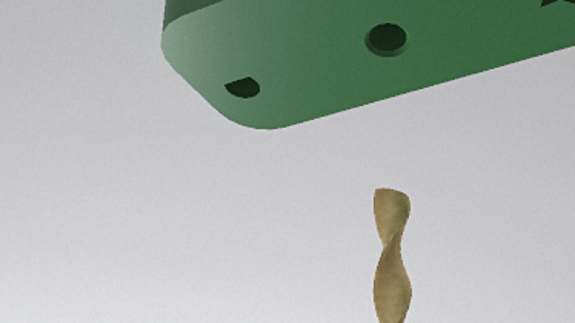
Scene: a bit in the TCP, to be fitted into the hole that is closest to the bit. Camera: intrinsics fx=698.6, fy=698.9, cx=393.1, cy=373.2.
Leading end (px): [392, 194]
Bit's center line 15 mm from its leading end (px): [392, 265]
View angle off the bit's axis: 57°
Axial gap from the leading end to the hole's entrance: 36 mm
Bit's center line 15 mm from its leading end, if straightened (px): [392, 266]
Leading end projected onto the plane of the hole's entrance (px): [391, 38]

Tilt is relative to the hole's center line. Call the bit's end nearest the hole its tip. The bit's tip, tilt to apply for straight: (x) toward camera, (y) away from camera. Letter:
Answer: x

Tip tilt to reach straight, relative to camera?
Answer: 2° toward the camera.

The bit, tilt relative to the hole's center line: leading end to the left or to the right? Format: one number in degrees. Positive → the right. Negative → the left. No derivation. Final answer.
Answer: 0
